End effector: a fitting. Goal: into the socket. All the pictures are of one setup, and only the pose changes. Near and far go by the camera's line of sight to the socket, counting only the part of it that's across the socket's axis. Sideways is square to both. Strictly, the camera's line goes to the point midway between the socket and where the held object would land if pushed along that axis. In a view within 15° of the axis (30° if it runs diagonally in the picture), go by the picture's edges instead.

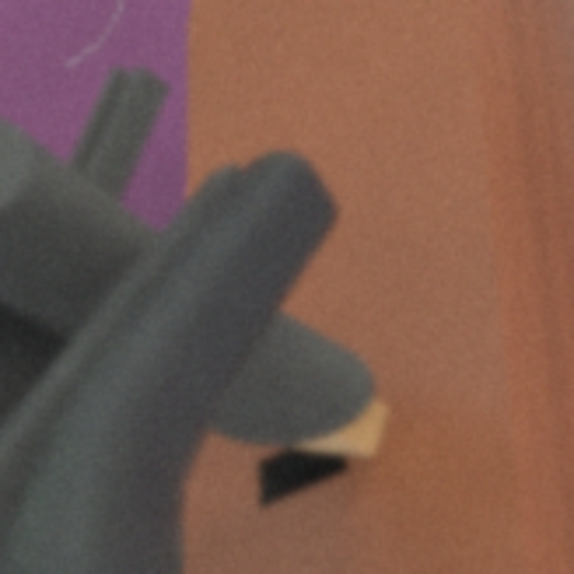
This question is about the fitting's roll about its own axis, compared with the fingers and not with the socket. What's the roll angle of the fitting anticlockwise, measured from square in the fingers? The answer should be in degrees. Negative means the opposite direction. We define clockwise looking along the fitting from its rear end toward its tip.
-26

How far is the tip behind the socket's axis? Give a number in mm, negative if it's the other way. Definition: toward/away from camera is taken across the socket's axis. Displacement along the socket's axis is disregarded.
-2

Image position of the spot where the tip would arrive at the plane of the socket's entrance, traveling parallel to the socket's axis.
(346, 431)

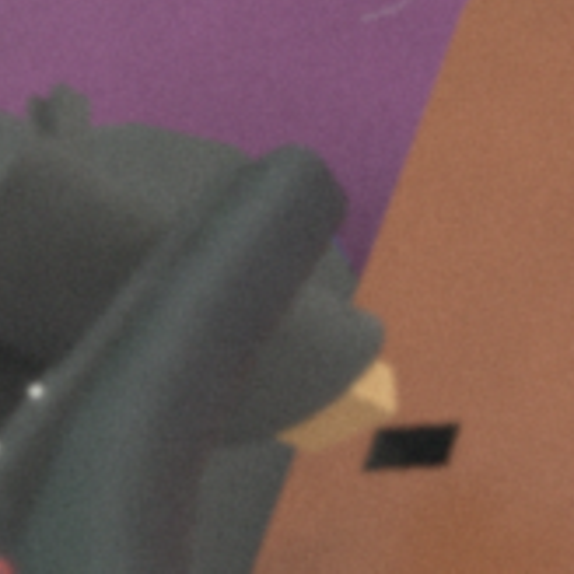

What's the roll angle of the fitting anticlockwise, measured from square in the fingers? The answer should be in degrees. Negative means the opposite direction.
0

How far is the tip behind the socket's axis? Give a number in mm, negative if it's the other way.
-1

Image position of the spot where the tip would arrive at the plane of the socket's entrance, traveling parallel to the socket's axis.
(404, 465)

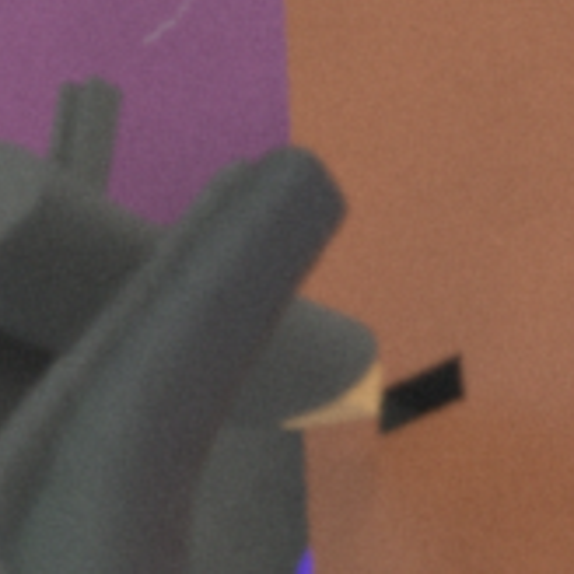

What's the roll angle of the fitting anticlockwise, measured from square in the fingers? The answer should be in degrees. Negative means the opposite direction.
-13

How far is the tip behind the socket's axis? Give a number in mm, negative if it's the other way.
3

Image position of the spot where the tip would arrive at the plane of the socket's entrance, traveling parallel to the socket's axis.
(374, 416)

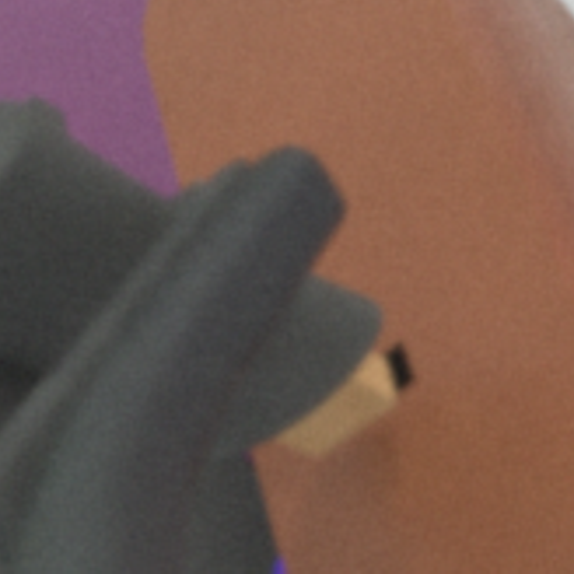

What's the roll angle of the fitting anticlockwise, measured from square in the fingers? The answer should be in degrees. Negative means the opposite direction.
11

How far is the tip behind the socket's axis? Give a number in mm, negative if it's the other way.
-2

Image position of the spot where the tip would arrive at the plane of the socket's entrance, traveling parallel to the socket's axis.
(376, 421)

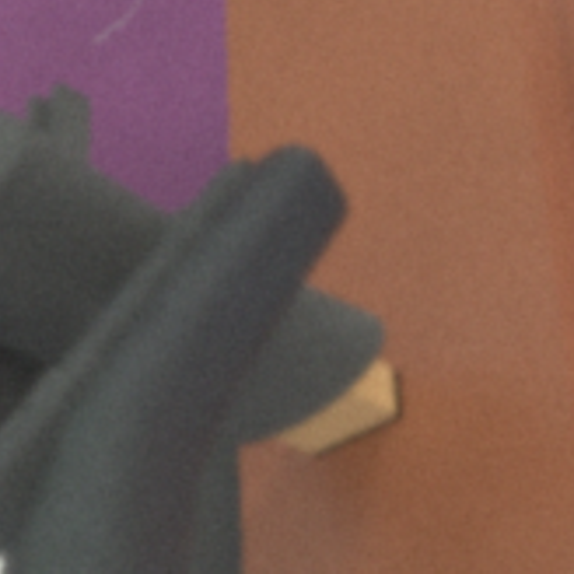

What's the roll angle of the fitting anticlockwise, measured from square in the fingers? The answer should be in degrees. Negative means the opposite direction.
0

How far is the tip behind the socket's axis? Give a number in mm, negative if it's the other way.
0

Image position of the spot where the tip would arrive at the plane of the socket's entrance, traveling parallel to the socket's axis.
(357, 413)

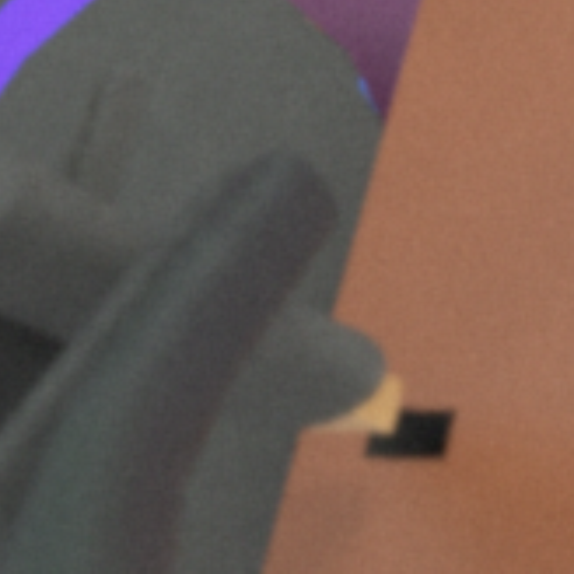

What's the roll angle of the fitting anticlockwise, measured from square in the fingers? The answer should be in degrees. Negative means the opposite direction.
-23

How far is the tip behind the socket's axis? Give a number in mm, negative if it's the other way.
0

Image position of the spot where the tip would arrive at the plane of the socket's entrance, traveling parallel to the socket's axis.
(409, 432)

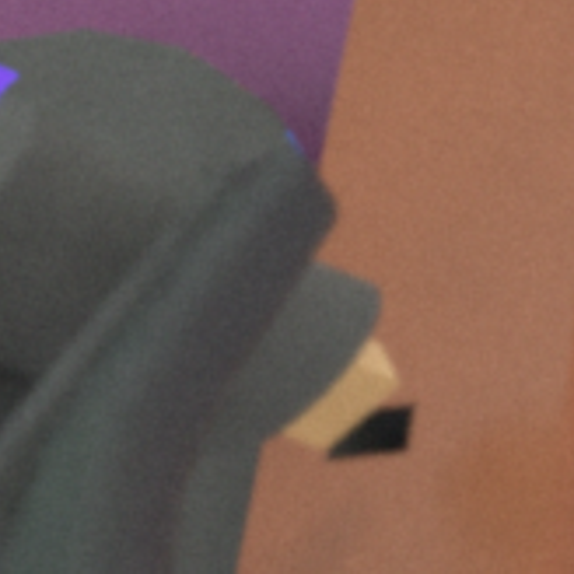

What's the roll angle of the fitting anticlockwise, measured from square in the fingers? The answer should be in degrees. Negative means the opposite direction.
19

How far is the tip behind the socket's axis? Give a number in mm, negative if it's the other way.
-4

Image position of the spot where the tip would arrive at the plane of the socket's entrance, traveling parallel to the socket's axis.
(423, 433)
